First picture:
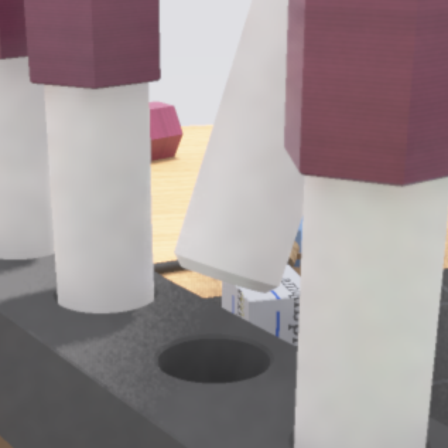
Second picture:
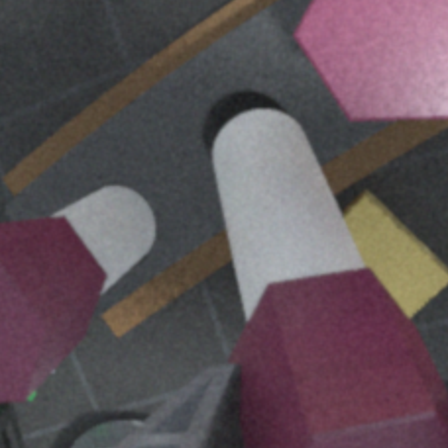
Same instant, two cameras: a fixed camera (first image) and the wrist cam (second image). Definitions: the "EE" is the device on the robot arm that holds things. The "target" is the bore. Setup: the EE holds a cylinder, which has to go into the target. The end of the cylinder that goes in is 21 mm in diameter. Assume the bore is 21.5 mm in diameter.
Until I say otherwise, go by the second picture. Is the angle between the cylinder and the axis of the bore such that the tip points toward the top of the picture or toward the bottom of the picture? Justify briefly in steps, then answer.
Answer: Tip at (259, 149)
50 mm back along its center line: (299, 270)
If it were straight, that would be at (211, 185)
The difference has a component of 93.7 px toward the bottom of the picture
At about 5.85 px/mm, that's 93.7 / 5.85 = 16.0 mm
Its back end leans asin(16.0 / 50) = 19° that way, so its tip points toward the top of the picture
So: Up

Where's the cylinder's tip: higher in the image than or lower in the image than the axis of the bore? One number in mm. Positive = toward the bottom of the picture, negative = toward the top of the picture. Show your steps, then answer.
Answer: Tip at (259, 149), bore at (245, 134)
Gap along the axis ≈ 13.7 mm
Pushed straight in, it lands at (268, 142)
Its miss has a component of 8.7 px toward the bottom of the picture
Scale that way ≈ 4.08 px/mm
Offset = 8.7 / 4.08 = 2.1 mm
So: +2.1

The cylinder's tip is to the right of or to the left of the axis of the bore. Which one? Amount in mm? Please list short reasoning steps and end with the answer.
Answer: Tip at (259, 149), bore at (245, 134)
Gap along the axis ≈ 13.7 mm
Pushed straight in, it lands at (268, 142)
Its miss has a component of 21.7 px to the right
Scale that way ≈ 4.14 px/mm
Offset = 21.7 / 4.14 = 5.2 mm
So: Right, 5.2 mm

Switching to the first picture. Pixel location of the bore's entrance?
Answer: (213, 357)

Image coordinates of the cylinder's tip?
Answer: (223, 279)

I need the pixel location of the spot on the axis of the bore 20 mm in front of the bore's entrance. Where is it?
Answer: (214, 257)

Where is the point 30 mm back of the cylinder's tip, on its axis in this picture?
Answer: (273, 123)

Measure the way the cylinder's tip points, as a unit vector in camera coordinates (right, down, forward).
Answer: [-0.30, 0.94, 0.15]

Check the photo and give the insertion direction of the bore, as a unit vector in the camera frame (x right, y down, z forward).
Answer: [0.01, 0.90, 0.44]

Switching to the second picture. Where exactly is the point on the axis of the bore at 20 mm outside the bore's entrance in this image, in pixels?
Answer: (230, 144)

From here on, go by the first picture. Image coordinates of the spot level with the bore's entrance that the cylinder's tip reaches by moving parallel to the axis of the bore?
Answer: (223, 346)

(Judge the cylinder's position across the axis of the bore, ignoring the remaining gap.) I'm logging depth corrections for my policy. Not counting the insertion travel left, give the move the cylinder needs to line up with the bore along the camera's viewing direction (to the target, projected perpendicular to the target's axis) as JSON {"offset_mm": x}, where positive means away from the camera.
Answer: {"offset_mm": -5.4}

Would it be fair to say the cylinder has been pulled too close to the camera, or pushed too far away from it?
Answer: pushed
